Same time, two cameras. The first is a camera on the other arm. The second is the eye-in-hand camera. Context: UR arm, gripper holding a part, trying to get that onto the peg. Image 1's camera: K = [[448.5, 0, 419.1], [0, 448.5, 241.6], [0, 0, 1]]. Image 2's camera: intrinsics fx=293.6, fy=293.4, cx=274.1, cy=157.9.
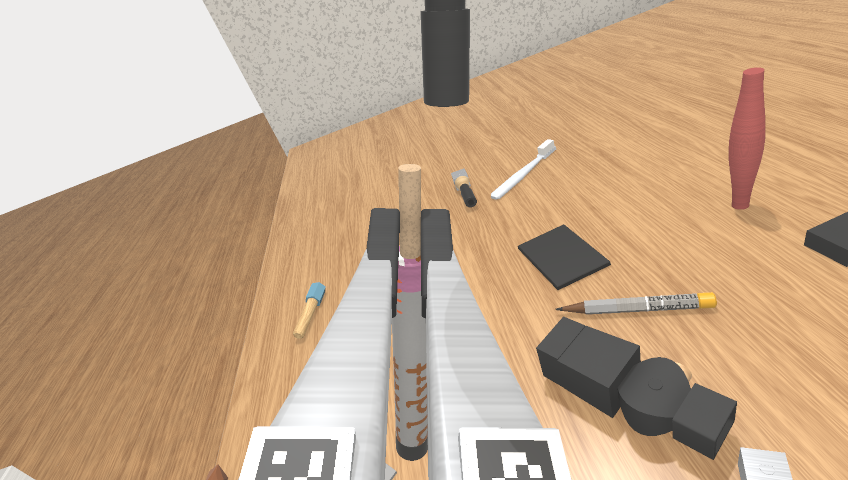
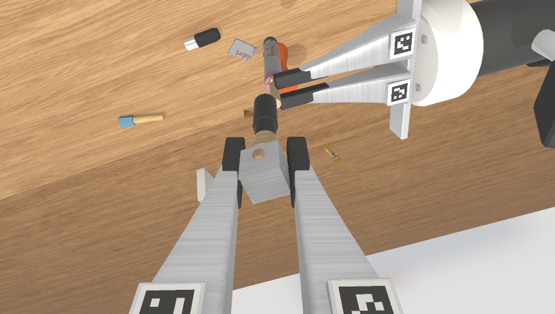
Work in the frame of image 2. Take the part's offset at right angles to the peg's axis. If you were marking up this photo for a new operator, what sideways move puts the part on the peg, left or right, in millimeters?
Right, 7 mm

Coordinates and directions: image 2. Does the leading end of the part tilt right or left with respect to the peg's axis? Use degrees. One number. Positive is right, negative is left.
1

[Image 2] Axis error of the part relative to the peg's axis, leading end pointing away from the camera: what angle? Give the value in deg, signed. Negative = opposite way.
-3

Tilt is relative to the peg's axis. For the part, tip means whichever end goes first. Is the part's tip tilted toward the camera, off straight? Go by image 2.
Yes.

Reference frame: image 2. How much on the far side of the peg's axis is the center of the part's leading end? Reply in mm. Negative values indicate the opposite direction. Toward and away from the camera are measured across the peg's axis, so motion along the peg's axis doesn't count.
-10

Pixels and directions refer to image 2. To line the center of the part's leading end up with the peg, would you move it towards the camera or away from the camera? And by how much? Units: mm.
10 mm away
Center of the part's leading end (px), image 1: [446, 102]
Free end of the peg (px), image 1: [409, 167]
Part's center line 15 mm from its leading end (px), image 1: [445, 47]
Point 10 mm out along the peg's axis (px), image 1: [409, 135]
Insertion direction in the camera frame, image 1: [0.00, 0.87, 0.50]
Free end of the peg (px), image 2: [275, 104]
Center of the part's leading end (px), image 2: [265, 103]
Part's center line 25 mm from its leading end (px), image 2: [265, 127]
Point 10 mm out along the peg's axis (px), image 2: [276, 111]
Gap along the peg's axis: 19 mm
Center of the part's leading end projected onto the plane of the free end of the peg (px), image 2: [264, 90]
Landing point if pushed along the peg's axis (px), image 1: [444, 161]

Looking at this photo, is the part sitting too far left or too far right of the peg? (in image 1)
It's sitting too far right.

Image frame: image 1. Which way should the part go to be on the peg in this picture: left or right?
left
